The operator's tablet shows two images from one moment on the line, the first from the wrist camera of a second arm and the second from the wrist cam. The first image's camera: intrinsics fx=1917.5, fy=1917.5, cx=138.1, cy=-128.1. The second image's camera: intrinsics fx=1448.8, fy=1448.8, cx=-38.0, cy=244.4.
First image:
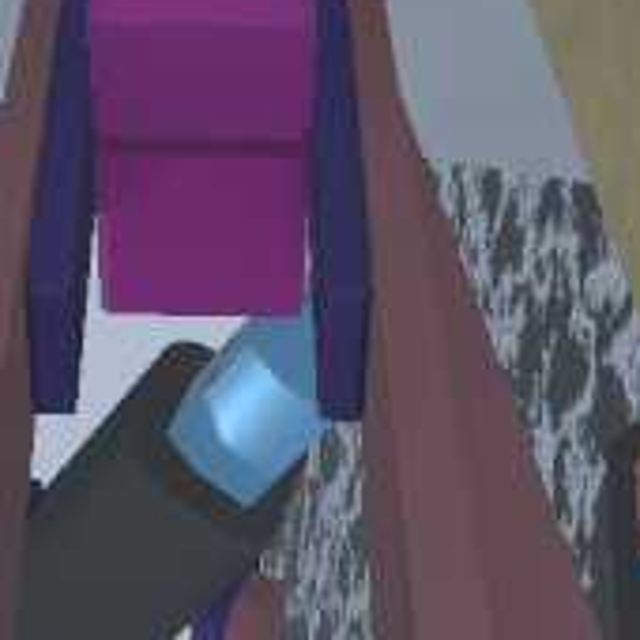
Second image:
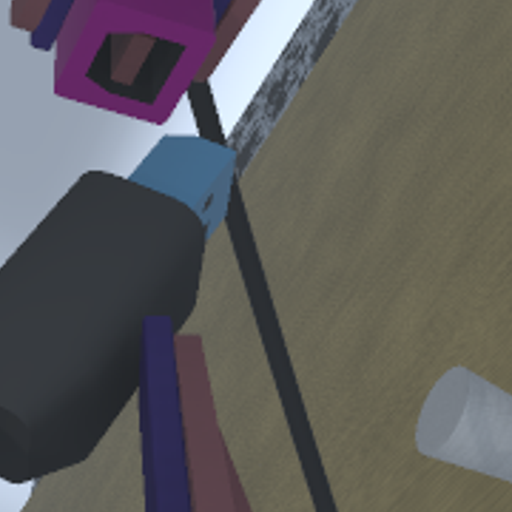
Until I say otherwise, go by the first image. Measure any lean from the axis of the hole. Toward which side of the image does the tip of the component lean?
Right
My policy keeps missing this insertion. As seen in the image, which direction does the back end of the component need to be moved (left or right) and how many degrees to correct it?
Right, 28.4 degrees
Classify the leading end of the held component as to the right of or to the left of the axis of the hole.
Right
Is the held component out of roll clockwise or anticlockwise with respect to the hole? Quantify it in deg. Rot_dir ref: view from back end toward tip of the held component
Anticlockwise, 19.4 degrees
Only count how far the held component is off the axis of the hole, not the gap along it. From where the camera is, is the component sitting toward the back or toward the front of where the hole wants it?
back
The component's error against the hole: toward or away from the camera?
Away
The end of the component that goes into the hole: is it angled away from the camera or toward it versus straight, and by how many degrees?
Toward the camera, 3.7°
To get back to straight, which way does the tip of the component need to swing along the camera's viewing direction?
Away from the camera
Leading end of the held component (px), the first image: (307, 346)
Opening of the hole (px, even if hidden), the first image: (202, 238)
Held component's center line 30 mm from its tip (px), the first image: (106, 560)
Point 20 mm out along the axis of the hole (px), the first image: (202, 446)
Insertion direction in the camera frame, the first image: [-0.02, -0.83, -0.56]
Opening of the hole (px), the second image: (132, 65)
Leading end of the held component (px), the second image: (197, 168)
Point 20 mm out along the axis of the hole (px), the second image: (133, 215)
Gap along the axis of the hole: 10.8 mm
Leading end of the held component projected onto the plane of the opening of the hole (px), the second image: (193, 91)
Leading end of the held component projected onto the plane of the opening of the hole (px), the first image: (312, 229)
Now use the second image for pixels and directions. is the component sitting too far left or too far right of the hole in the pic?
too far right
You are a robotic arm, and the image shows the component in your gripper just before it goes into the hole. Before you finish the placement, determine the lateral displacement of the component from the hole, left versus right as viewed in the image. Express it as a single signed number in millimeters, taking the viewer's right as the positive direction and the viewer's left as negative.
+5.9 mm
